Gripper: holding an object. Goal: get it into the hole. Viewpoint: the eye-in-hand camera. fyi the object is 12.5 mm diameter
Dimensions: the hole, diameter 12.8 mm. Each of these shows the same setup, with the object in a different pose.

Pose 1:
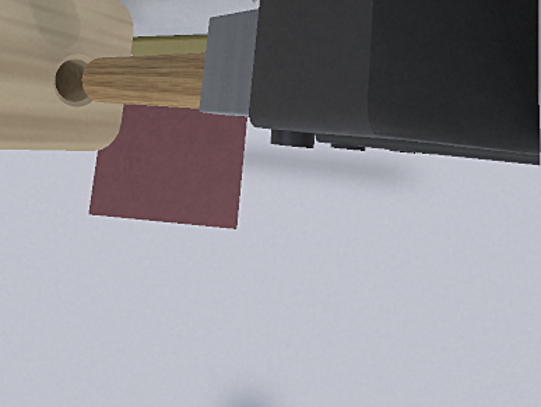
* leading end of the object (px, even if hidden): (100, 79)
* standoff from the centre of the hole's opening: 11 mm

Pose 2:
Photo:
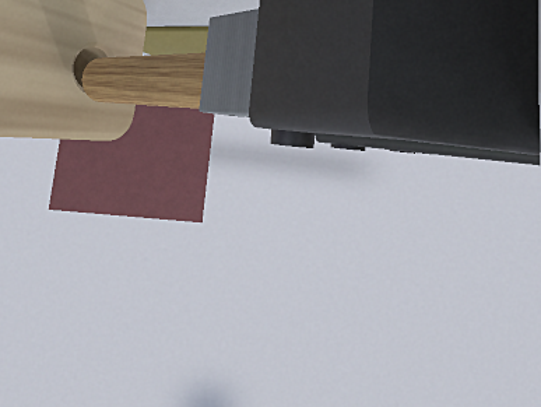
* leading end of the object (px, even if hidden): (100, 79)
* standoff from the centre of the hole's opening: 5 mm

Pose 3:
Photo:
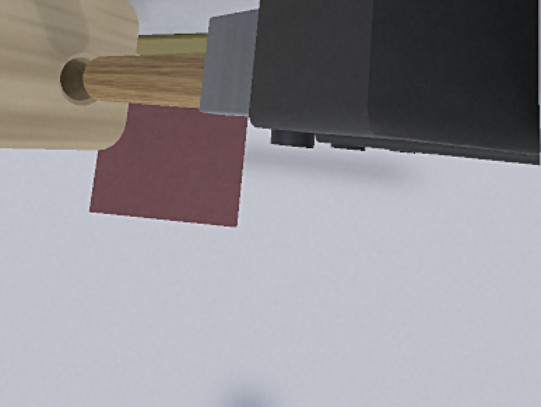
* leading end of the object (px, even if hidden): (101, 78)
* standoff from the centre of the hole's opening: 9 mm

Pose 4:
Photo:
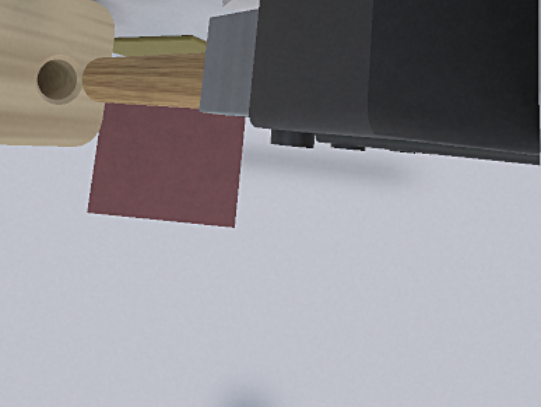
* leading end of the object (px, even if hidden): (100, 79)
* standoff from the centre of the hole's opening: 22 mm

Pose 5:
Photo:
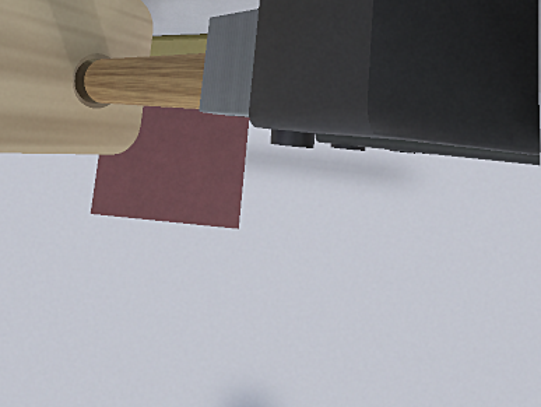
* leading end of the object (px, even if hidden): (102, 81)
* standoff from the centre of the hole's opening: 2 mm

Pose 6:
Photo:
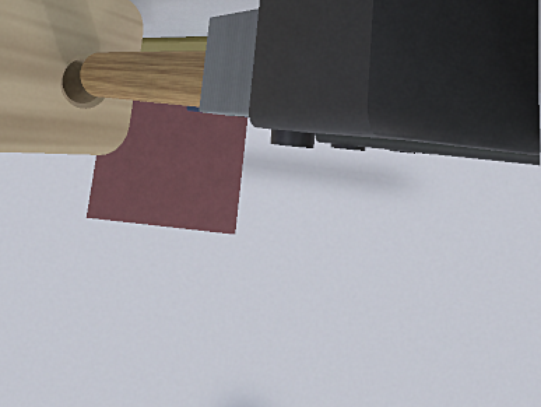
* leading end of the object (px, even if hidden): (99, 74)
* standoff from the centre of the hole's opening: 5 mm

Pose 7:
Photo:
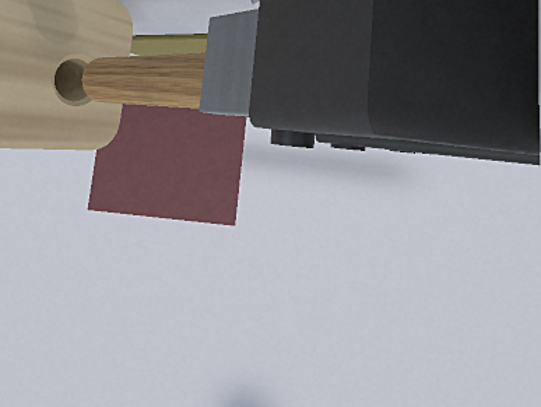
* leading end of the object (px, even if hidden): (100, 79)
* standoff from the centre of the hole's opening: 12 mm

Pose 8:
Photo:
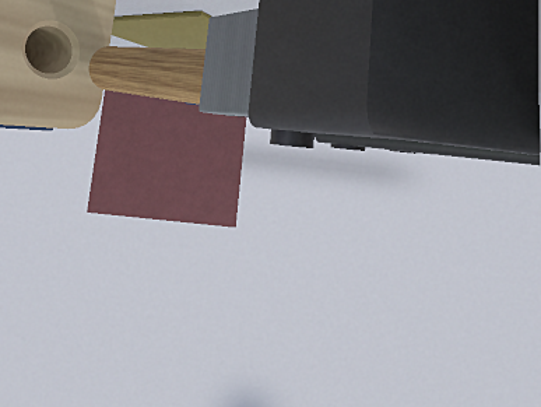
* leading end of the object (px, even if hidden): (107, 68)
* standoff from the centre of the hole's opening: 6 mm
